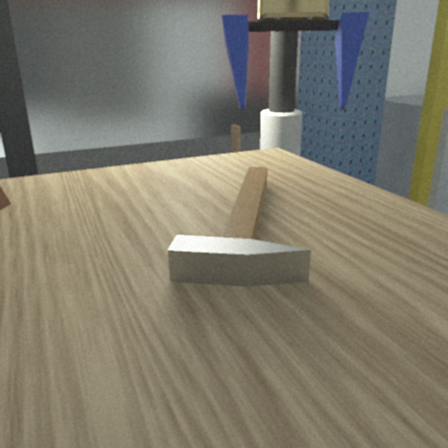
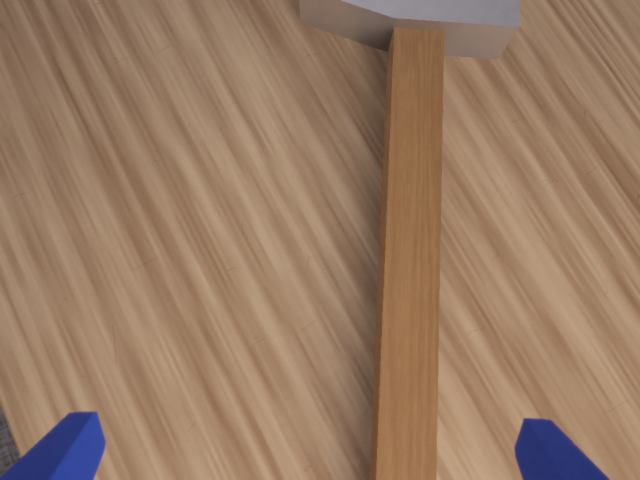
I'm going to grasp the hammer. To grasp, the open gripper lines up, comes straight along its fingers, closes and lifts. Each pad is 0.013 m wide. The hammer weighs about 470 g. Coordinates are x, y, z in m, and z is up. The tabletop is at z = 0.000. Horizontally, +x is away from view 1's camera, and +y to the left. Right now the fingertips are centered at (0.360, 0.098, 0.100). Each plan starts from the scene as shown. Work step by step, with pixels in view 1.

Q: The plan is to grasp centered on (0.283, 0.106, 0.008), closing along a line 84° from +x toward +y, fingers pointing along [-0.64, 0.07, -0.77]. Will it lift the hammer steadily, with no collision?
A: Open fingertips: (239, 218) and (343, 221)
Their height above the table: 0.008 m
Way in: a finger hits the hammer at (240, 202).
Answer: No.

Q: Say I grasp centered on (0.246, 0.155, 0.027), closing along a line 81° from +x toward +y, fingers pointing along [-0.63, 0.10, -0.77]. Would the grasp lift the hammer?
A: Open fingertips: (184, 214) and (297, 219)
Their height above the table: 0.027 m
Way in: clear.
Between the pads: nothing. They close 0.004 m short of it.
Answer: No

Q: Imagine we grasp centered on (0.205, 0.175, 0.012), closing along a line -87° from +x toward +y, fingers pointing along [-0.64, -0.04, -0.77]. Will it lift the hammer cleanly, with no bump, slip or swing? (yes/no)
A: Open fingertips: (152, 256) and (277, 252)
Their height above the table: 0.012 m
Way in: clear.
The fingers overlap it by 0.015 m from their tips.
Width at the pads: 0.060 m
Once gripped, the pads press on it about 15° from head-on.
Weight: about 470 g
Center of mass: (230, 251)
The pads can hold that.
Answer: yes

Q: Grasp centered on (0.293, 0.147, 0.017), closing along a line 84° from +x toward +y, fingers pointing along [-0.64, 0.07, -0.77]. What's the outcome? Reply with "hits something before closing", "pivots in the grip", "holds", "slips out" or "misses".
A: Open fingertips: (196, 206) and (298, 208)
Their height above the table: 0.017 m
Way in: clear.
The fingers overlap it by 0.008 m from their tips.
Width at the pads: 0.023 m
Once gripped, the pads press on it about 5° from head-on.
Weight: about 470 g
Center of mass: (230, 251)
That's more twist than the pads can resist.
Answer: pivots in the grip

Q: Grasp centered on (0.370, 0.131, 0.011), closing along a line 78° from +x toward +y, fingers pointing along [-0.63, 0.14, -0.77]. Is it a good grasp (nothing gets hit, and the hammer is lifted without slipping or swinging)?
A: Open fingertips: (215, 186) and (301, 191)
Their height above the table: 0.011 m
Way in: clear.
The fingers overlap it by 0.016 m from their tips.
Width at the pads: 0.023 m
Once gripped, the pads press on it head-on.
Weight: about 470 g
Center of mass: (230, 251)
That's more twist than the pads can resist.
Answer: No.
